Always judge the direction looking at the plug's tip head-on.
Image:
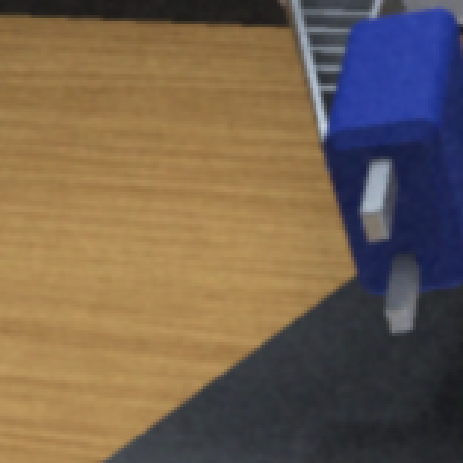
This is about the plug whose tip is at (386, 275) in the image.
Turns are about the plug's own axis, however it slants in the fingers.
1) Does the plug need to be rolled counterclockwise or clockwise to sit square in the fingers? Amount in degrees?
clockwise, 9°

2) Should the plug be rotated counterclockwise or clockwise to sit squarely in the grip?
clockwise
